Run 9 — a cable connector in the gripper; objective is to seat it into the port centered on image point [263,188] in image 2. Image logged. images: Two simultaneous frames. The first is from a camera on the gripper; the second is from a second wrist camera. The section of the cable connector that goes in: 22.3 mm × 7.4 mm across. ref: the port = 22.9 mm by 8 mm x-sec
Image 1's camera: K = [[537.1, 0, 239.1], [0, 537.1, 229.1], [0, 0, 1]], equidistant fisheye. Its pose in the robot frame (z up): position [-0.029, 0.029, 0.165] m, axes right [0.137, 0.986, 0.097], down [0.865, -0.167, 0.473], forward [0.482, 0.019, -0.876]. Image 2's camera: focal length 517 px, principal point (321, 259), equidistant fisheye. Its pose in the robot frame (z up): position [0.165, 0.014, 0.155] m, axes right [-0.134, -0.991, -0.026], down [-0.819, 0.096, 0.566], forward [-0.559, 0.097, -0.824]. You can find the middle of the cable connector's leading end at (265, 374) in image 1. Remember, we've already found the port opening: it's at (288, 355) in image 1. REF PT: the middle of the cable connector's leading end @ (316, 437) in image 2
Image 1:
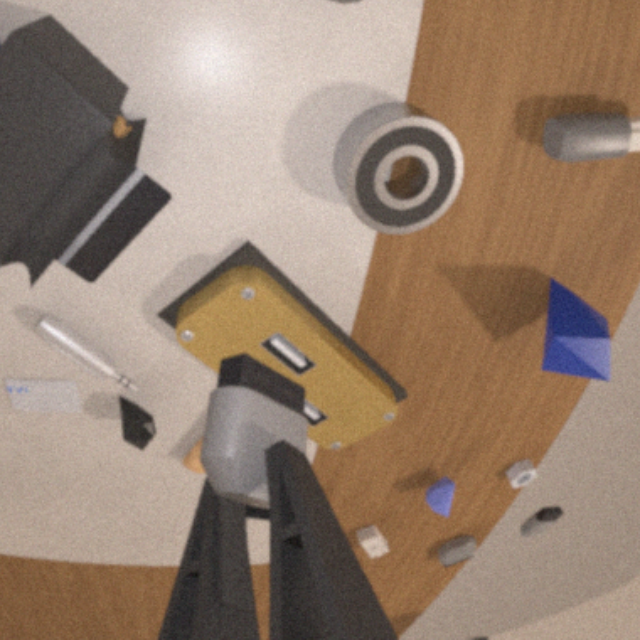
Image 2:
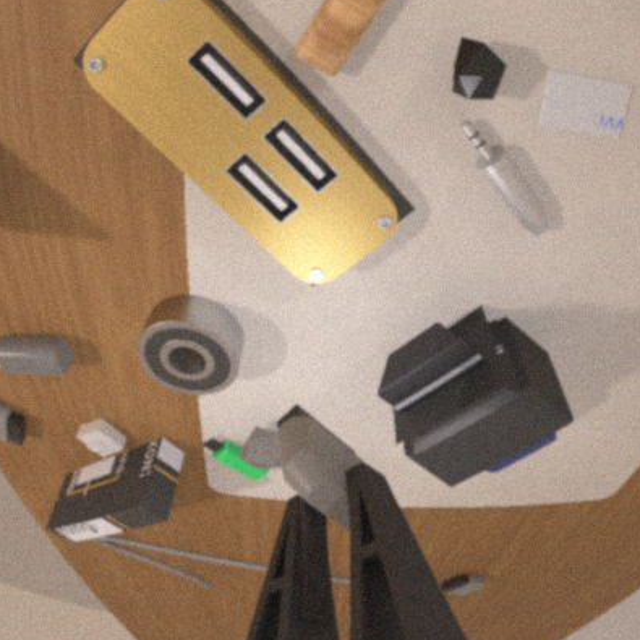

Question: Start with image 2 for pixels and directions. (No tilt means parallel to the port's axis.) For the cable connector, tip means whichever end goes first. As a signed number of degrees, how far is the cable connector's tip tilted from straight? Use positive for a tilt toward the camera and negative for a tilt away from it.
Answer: -20.2°
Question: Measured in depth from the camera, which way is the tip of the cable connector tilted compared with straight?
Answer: Away from the camera
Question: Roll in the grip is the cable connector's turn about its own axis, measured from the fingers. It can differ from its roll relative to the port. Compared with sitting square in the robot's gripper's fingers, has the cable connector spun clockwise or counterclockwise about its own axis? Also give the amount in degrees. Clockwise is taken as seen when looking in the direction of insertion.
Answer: Counterclockwise, 1.6 deg
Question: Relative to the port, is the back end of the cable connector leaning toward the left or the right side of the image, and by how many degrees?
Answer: Toward the right side, 7.6 degrees
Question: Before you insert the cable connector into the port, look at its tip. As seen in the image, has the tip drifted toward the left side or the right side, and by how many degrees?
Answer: The left side, 7.6 degrees
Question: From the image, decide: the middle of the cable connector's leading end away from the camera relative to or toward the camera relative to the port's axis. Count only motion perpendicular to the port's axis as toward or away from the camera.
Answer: Away
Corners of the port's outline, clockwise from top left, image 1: (259, 344), (277, 332), (316, 365), (299, 375)
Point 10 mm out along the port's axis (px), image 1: (291, 375)
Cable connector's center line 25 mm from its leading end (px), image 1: (253, 479)
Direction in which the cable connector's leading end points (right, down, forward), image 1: [0.12, -0.77, 0.62]
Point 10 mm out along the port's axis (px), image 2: (260, 203)
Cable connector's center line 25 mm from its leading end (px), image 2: (337, 495)
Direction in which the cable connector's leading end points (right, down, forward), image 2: [-0.19, -0.20, 0.96]
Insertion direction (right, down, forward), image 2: [-0.04, -0.52, 0.85]
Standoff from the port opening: 51.7 mm
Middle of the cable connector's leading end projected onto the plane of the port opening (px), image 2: (312, 315)
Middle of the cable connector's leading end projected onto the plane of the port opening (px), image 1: (252, 249)
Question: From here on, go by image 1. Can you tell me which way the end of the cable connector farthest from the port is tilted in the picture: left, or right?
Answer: Left
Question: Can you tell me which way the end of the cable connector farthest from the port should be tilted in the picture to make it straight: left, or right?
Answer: Right
